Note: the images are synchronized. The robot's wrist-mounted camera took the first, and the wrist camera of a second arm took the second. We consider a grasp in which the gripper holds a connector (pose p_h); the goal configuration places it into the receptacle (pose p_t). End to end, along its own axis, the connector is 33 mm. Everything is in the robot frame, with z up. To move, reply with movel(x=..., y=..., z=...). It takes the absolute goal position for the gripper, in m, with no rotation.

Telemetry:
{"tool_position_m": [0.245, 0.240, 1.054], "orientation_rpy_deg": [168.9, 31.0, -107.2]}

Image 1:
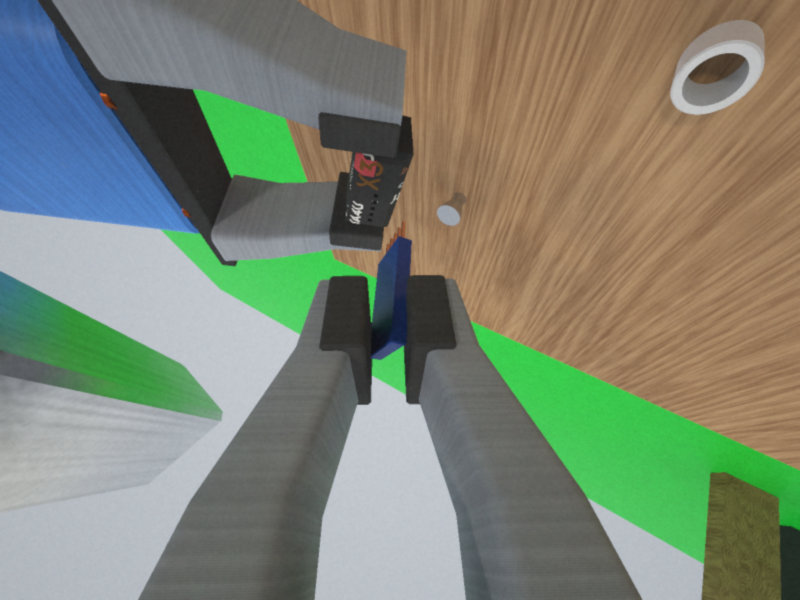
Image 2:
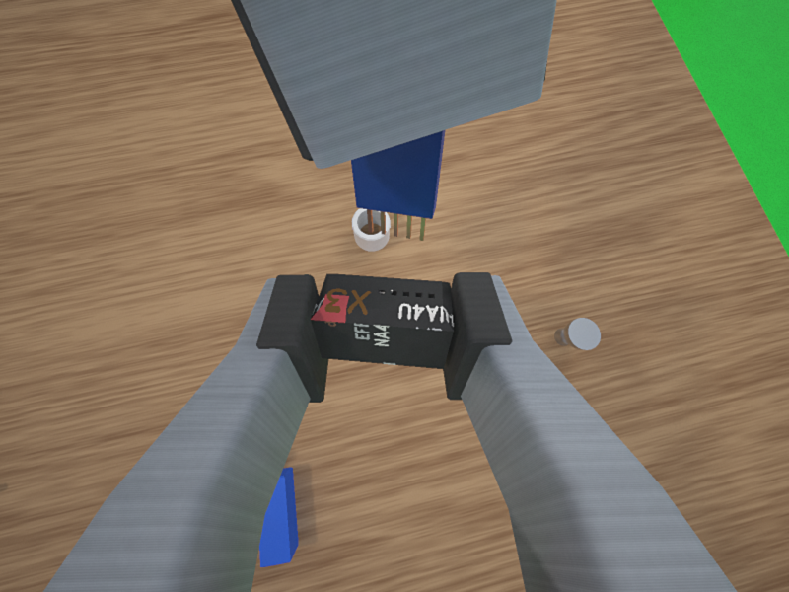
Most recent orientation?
[168.9, 31.0, -107.2]
